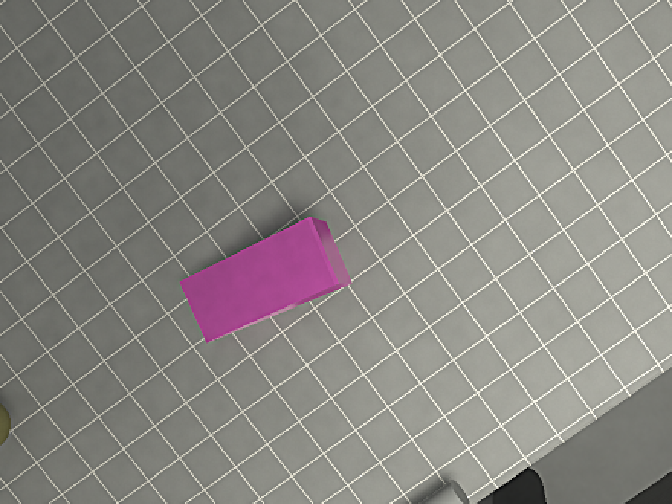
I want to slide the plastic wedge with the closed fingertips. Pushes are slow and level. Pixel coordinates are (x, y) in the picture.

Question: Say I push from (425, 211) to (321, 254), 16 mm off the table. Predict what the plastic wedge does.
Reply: It slides along with almost no turn.
